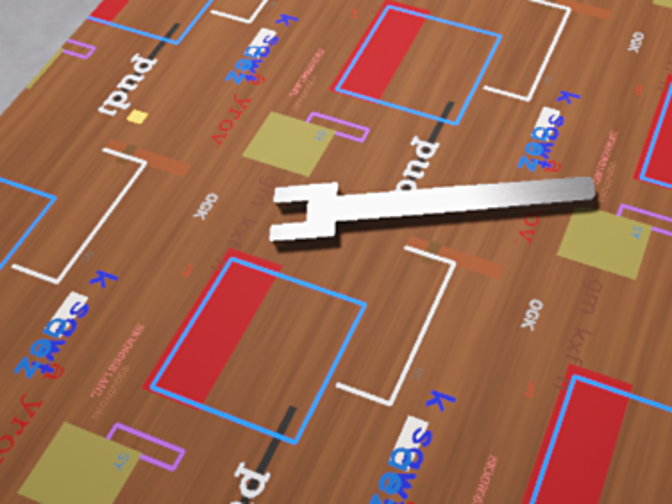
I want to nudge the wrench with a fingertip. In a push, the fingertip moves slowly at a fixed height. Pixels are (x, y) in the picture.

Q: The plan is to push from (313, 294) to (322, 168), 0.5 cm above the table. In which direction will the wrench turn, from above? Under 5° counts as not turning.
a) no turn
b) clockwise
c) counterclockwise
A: b
